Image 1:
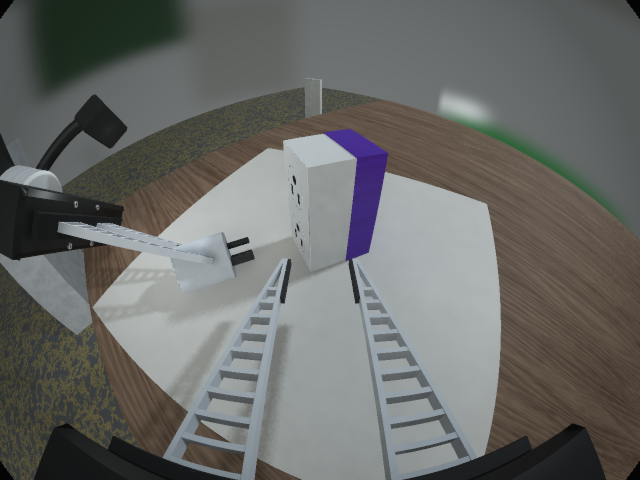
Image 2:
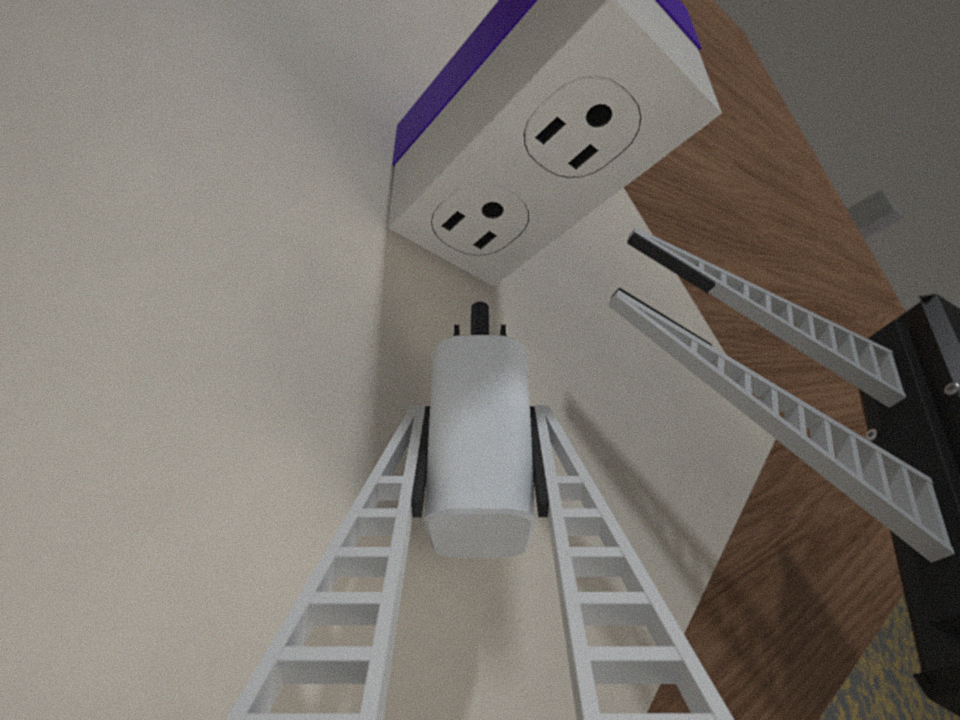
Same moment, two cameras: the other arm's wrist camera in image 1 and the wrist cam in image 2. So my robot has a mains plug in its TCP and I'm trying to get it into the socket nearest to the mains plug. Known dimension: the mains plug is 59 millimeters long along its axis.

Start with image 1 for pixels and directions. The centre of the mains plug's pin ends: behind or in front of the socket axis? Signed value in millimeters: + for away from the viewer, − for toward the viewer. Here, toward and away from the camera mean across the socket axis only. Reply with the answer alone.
0.0

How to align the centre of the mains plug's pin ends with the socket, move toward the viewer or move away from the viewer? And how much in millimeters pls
0.0 mm

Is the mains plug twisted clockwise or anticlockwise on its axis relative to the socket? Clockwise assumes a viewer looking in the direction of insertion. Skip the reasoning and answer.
Anticlockwise

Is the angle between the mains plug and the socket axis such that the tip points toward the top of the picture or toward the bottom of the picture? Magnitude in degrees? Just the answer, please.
0 deg
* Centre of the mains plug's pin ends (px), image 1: (251, 247)
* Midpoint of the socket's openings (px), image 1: (298, 233)
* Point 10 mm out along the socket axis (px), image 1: (286, 236)
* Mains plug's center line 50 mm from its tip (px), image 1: (188, 267)
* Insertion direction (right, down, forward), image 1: [0.91, -0.29, 0.29]
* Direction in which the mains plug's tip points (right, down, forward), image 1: [0.91, -0.29, 0.29]
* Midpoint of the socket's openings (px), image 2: (479, 221)
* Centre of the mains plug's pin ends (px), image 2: (480, 319)
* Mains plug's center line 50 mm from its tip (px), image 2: (480, 497)
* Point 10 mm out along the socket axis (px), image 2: (479, 245)
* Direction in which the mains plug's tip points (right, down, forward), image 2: [0.00, -0.84, 0.54]
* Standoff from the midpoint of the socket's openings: 37.5 mm
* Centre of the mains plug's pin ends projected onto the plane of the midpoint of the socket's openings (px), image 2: (480, 221)
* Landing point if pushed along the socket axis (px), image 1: (298, 232)
